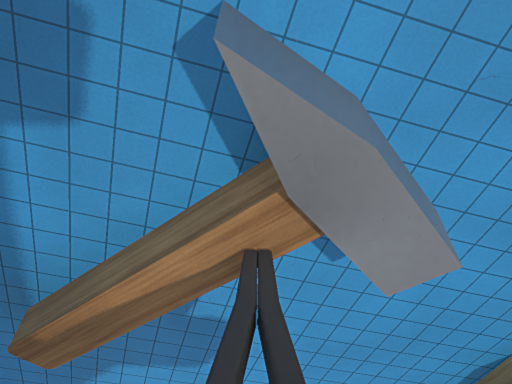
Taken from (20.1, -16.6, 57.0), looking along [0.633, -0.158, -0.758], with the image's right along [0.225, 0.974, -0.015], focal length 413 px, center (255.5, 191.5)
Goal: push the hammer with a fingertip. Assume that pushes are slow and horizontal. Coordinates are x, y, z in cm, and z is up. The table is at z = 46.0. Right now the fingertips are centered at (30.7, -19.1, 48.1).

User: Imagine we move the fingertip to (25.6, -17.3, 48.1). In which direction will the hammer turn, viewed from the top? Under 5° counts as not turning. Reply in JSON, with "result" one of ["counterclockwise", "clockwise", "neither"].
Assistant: {"result": "clockwise"}

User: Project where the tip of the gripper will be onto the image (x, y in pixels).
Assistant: (280, 129)

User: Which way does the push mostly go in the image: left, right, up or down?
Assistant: up

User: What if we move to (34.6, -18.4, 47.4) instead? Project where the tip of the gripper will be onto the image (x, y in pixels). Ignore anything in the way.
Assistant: (296, 309)

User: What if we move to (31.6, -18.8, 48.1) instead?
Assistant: (270, 279)

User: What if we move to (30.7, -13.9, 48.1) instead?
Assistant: (417, 243)

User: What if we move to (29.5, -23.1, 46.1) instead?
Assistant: (146, 218)
